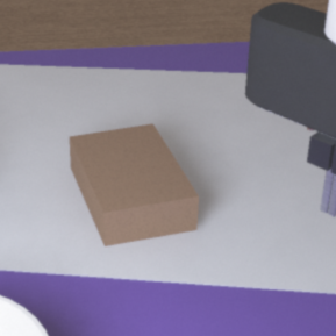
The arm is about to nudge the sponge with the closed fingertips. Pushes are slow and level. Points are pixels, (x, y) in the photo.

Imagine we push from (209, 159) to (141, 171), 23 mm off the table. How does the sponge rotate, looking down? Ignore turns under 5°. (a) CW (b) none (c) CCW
b
